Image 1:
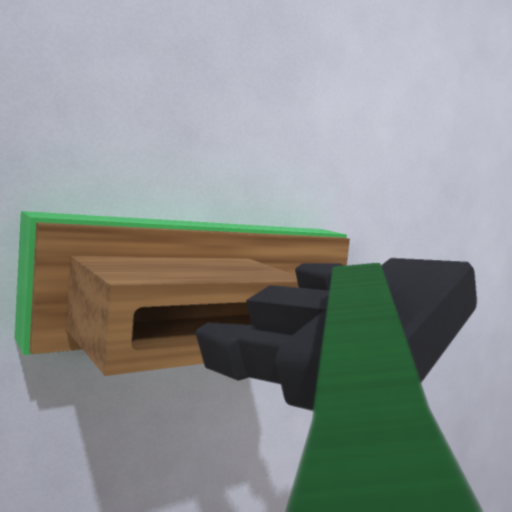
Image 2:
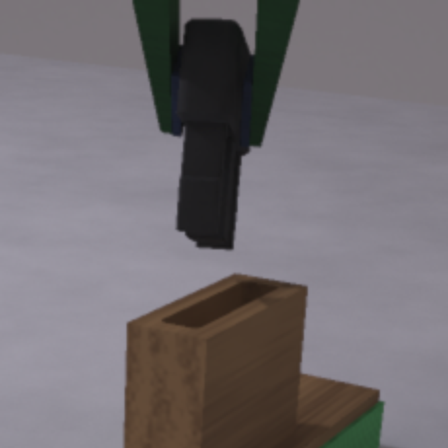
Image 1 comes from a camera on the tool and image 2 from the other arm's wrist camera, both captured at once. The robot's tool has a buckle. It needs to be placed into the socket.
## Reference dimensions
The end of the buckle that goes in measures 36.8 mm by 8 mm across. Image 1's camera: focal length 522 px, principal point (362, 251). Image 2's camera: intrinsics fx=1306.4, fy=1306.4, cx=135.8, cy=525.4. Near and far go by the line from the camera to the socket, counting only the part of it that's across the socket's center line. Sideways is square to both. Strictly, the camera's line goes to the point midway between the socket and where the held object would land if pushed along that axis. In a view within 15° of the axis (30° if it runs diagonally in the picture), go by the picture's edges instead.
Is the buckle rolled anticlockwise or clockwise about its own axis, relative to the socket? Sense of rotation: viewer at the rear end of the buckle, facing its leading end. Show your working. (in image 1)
Across its leading end, its midline runs from (256, 292) to (264, 327)
Matched to the socket, that would run from (260, 290) to (260, 329)
So it's rolled about 20° anticlockwise
Final answer: Anticlockwise

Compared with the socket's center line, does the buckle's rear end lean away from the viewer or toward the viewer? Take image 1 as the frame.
Away

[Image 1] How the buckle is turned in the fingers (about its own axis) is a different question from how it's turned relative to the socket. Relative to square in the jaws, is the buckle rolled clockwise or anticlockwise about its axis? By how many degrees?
Clockwise, 1°

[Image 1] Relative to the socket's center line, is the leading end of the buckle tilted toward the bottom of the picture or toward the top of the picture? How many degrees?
Down, 14°
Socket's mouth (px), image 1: (222, 322)
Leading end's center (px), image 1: (260, 310)
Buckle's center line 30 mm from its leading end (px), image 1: (391, 326)
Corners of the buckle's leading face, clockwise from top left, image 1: (194, 330), (304, 262), (310, 294), (205, 369)
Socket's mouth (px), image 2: (222, 303)
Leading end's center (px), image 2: (206, 240)
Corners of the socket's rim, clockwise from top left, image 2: (158, 321), (244, 280), (280, 287), (197, 329)
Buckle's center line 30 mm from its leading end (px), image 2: (219, 90)
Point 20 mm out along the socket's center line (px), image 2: (228, 205)
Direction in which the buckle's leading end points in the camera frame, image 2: [-0.09, 0.99, 0.11]
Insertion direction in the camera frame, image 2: [-0.03, 0.90, 0.43]
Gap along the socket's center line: 11.8 mm
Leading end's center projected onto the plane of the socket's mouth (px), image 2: (203, 296)
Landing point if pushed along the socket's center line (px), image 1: (233, 297)
